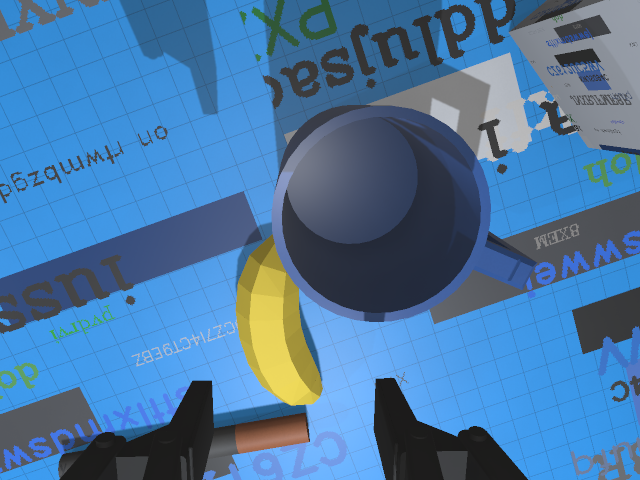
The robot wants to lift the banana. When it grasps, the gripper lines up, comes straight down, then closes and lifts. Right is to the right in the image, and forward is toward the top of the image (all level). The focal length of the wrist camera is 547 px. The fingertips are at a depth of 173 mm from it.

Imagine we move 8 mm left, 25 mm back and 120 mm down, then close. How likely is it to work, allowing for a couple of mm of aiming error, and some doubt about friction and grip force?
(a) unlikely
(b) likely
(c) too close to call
b

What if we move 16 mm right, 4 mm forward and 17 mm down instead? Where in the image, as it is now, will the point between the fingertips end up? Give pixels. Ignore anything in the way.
[341, 367]

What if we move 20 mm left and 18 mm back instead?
[233, 456]

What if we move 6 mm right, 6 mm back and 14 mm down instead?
[310, 399]
